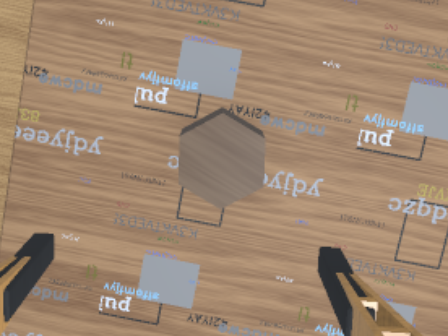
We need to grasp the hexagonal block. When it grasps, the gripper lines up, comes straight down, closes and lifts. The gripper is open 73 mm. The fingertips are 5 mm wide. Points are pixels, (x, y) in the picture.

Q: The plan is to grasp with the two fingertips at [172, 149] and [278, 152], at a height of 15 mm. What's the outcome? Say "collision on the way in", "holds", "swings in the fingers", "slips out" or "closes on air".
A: holds
